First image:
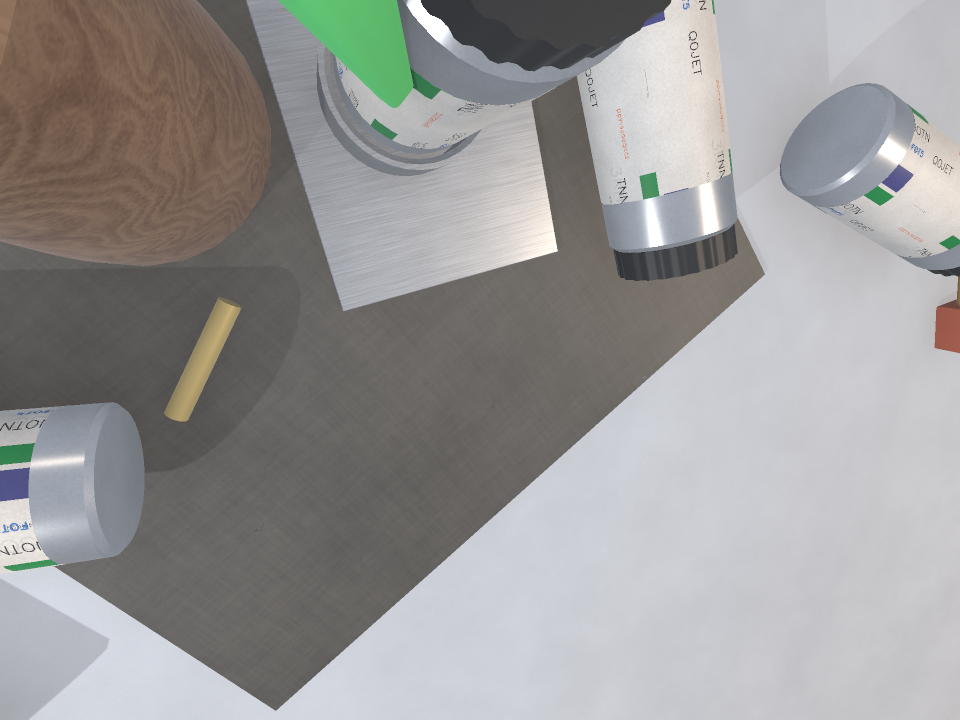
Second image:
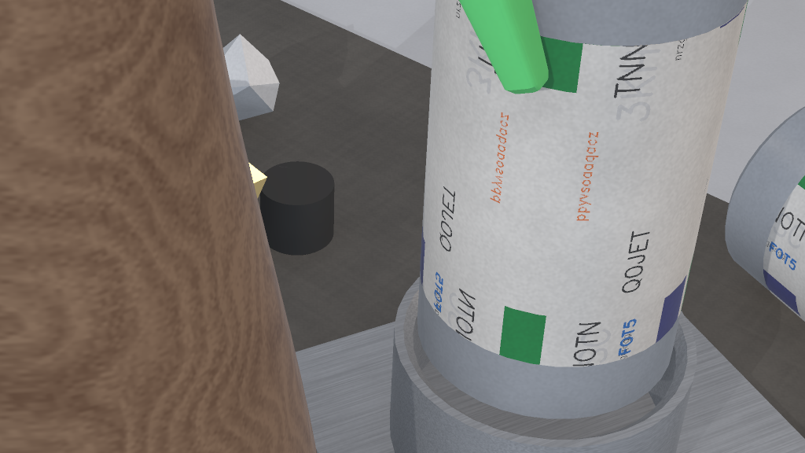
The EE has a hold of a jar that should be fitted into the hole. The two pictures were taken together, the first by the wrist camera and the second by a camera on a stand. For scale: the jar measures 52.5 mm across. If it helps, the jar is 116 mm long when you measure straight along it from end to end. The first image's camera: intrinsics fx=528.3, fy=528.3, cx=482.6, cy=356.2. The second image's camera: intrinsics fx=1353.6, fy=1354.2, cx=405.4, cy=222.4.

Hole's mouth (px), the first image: [413, 73]
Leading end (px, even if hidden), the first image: [413, 72]
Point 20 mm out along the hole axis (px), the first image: [426, 56]
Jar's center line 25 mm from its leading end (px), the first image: [428, 50]
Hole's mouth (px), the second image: [544, 335]
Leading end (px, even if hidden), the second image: [543, 334]
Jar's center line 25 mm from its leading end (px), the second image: [556, 238]
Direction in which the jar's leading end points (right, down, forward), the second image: [-0.04, 0.79, 0.61]
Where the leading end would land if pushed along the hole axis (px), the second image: [543, 334]
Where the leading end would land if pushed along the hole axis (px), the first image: [413, 72]
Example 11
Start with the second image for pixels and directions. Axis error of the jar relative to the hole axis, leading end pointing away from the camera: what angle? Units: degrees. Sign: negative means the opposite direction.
0
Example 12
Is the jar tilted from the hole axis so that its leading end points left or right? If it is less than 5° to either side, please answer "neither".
neither
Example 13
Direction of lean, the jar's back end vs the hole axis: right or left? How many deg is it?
0°
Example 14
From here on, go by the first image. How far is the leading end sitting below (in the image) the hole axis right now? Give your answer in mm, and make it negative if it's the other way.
0
